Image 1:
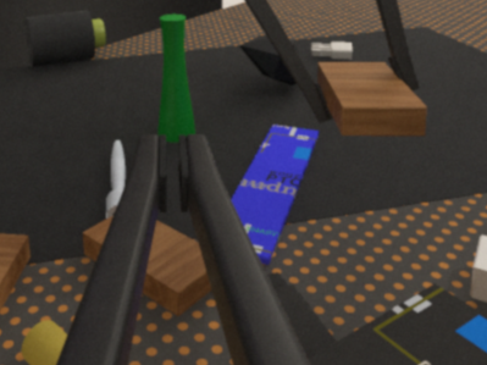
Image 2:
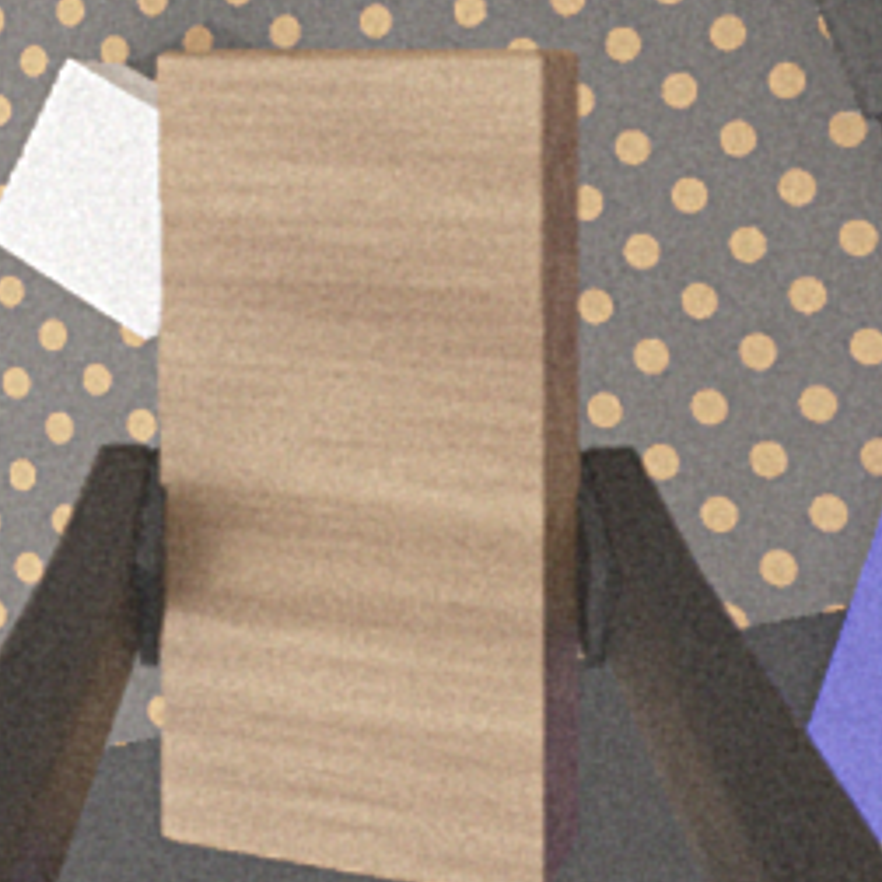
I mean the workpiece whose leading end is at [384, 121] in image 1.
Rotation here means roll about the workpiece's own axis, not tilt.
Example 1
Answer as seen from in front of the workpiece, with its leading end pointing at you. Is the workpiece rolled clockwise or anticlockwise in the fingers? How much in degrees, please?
Clockwise, 21.5°
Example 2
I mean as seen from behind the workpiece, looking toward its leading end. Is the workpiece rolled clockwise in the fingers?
No
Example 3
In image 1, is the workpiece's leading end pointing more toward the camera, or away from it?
Toward
